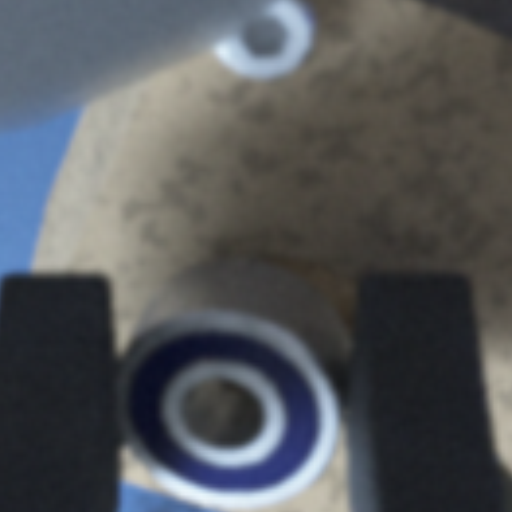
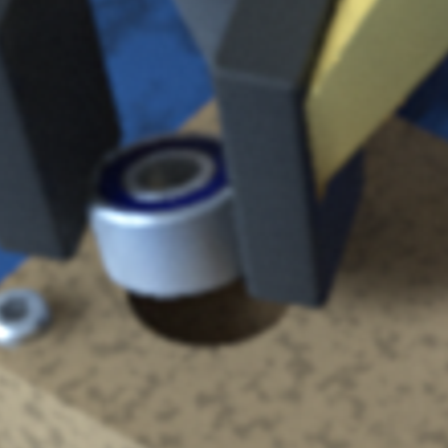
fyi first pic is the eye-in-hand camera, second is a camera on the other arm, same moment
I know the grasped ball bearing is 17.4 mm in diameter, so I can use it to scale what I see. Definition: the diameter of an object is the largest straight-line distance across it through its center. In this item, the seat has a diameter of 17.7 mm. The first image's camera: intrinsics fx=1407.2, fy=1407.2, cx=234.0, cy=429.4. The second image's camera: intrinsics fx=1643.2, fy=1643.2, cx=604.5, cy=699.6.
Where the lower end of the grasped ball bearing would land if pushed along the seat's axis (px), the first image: [245, 330]
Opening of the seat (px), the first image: [276, 345]
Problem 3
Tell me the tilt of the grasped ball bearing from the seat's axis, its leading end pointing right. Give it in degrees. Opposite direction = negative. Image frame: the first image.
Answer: 8
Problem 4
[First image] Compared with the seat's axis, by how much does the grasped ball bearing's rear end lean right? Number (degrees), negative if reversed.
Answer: -8
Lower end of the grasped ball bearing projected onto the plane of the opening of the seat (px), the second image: [194, 268]
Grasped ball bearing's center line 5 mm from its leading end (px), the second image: [177, 203]
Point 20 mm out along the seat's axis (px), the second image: [179, 129]
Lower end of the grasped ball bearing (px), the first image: [243, 356]
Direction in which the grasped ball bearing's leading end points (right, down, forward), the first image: [0.18, -0.56, 0.81]
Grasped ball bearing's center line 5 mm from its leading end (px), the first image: [231, 390]
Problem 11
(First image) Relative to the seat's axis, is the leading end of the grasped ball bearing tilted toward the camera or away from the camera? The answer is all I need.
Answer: Away
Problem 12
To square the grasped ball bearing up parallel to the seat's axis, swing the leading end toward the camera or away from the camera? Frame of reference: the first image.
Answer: Toward
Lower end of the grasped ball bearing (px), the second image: [189, 246]
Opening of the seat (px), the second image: [213, 282]
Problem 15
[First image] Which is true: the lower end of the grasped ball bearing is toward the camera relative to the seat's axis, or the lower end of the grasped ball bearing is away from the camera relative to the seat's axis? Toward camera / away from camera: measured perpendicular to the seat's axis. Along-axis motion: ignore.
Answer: Toward
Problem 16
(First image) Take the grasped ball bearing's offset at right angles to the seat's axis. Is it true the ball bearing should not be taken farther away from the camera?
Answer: No
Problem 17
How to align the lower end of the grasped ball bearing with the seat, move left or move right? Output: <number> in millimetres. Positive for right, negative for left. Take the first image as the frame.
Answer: 2.6
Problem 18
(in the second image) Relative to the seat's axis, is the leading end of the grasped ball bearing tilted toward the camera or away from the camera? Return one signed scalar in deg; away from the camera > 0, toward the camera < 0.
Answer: -13
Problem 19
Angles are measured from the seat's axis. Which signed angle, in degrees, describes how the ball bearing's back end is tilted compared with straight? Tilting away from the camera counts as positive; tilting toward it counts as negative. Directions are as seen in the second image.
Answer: +13°
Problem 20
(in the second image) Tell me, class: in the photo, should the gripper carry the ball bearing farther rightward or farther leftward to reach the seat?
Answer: It should carry it farther rightward.
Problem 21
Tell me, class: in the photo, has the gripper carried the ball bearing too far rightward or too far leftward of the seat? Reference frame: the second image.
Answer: It has carried it too far leftward.
